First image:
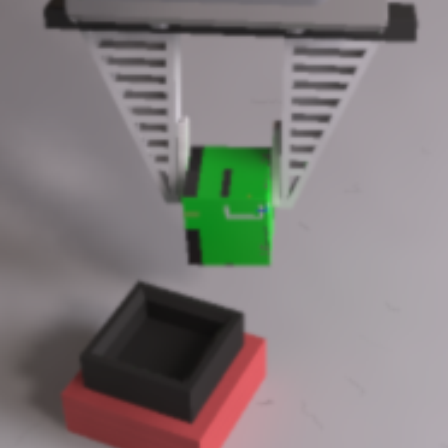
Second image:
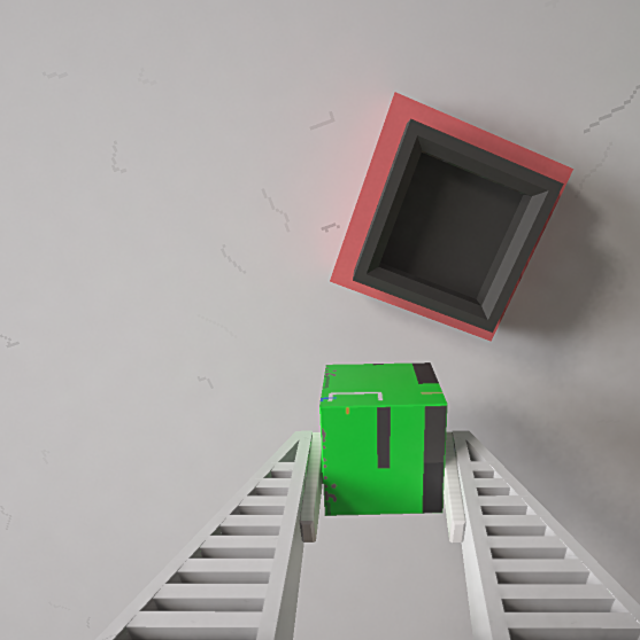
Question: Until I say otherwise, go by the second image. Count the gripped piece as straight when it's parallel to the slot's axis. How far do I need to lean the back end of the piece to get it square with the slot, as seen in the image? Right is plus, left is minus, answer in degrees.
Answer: -2°
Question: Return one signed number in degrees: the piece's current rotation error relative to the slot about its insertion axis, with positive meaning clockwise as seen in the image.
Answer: -21
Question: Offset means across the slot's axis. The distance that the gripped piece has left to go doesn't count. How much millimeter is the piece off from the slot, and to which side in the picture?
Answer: 25.6 mm to the left
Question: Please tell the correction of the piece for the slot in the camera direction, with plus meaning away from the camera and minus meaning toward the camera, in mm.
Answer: -33.0 mm
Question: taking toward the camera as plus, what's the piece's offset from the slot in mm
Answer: -33.0 mm
